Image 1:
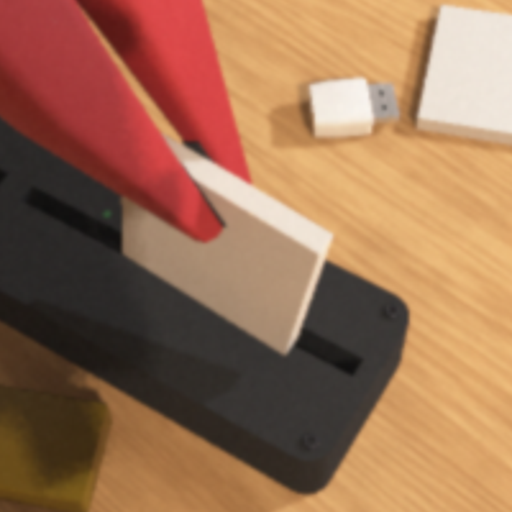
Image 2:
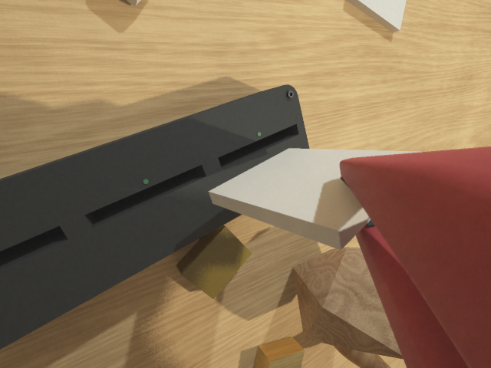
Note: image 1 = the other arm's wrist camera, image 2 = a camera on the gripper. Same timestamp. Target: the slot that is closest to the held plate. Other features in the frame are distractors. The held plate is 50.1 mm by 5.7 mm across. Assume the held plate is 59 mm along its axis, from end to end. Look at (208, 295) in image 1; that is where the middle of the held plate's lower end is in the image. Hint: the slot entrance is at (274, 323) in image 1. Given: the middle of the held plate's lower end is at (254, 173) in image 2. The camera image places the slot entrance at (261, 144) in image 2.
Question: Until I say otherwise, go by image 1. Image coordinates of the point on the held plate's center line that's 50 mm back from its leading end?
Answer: (222, 204)
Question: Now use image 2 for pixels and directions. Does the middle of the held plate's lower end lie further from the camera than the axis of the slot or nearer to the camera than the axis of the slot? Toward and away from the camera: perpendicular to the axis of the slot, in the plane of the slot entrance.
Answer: Nearer
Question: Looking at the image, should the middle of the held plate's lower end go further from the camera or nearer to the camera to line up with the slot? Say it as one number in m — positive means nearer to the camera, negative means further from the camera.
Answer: -0.0099
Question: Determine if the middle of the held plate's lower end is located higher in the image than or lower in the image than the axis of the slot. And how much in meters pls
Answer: Lower, 0.0141 m
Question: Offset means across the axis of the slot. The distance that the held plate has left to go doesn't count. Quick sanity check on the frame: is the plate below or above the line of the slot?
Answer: Below
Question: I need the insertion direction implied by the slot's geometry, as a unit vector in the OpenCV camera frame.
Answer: [-0.50, -0.17, 0.85]
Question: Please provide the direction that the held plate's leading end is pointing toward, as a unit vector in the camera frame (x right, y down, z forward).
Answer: [-0.62, -0.13, 0.77]
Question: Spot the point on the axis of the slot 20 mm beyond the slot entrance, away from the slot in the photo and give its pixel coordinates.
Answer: (285, 146)
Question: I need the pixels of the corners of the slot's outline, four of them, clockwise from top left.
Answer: (217, 157), (296, 123), (299, 134), (222, 169)
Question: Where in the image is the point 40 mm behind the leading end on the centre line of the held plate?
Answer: (329, 184)
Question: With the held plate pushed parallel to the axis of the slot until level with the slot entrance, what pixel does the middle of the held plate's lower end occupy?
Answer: (241, 169)
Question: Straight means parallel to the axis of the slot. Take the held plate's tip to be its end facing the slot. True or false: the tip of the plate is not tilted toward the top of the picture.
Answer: True
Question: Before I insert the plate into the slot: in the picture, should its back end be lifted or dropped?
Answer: Dropped
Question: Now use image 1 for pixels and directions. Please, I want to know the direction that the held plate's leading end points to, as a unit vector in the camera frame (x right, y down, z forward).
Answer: [-0.04, 0.44, 0.89]
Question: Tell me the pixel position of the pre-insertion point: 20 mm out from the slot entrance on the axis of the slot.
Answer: (274, 286)
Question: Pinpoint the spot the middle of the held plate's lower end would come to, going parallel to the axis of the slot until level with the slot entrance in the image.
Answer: (210, 318)
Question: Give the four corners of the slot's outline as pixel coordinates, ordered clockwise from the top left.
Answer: (201, 273), (364, 358), (352, 376), (189, 290)
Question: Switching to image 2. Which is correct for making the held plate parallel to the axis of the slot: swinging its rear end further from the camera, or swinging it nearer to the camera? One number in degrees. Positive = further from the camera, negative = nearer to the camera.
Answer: -8.3
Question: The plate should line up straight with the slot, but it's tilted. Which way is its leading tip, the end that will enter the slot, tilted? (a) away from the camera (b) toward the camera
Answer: b
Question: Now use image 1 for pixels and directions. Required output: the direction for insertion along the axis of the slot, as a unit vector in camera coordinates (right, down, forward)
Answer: [0.07, 0.54, 0.84]
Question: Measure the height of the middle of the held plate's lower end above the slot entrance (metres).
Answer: 0.0126 m
